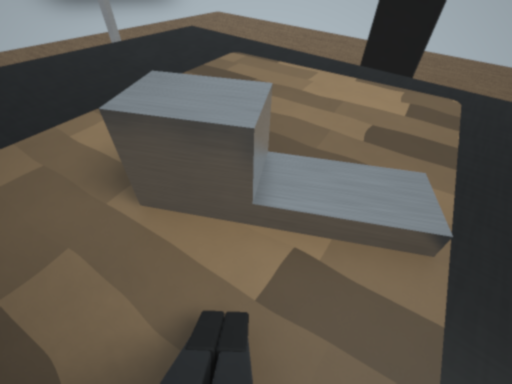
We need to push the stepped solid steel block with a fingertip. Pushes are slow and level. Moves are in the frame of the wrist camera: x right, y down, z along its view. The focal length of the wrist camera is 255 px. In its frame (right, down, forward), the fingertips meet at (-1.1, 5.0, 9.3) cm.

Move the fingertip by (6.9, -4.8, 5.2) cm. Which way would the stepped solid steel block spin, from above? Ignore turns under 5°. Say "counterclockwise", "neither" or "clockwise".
counterclockwise
